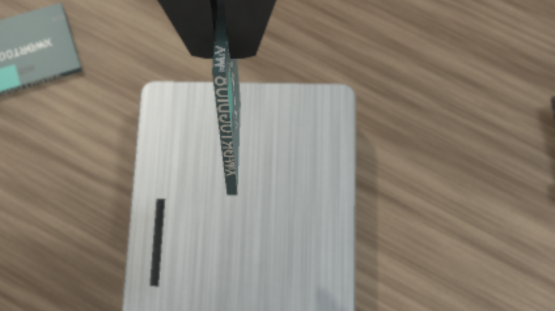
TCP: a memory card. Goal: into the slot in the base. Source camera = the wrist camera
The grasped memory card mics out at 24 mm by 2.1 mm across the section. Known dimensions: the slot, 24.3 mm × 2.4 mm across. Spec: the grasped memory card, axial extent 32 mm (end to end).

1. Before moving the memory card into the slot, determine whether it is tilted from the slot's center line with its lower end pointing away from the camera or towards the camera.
Towards

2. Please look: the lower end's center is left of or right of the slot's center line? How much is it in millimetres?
24 mm right

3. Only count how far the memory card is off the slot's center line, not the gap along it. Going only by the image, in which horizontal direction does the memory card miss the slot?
Rightward

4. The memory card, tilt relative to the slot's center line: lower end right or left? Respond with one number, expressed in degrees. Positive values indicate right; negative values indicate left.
-5

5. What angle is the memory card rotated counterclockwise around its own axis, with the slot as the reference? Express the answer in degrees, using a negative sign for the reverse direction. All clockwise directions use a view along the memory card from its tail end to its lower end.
+2

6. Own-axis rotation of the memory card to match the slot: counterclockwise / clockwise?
Clockwise
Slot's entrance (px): (157, 241)
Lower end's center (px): (234, 148)
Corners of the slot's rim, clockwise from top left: (156, 198), (165, 198), (158, 286), (149, 286)
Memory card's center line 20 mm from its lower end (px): (227, 73)
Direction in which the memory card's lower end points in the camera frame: [0.00, 0.43, 0.90]
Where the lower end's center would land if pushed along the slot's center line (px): (246, 221)
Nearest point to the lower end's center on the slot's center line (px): (120, 174)
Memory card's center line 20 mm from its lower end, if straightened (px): (224, 92)
